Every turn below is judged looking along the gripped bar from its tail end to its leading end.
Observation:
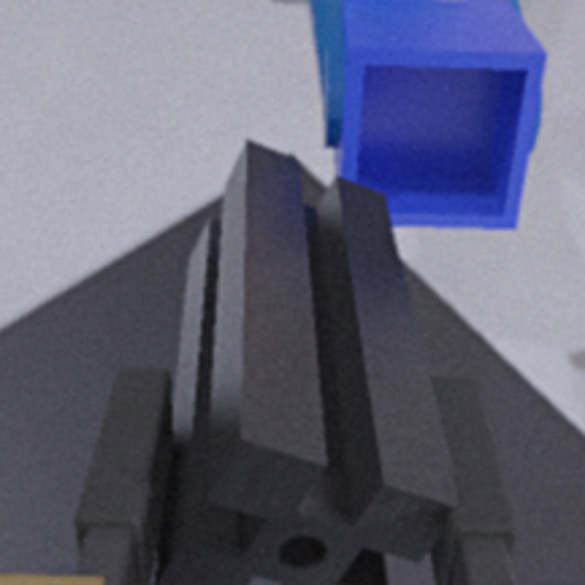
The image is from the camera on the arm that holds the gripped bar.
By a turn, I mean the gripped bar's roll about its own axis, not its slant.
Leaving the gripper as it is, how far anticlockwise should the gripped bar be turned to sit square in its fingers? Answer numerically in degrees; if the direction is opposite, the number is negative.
23
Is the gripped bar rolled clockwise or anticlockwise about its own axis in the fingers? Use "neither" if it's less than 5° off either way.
clockwise
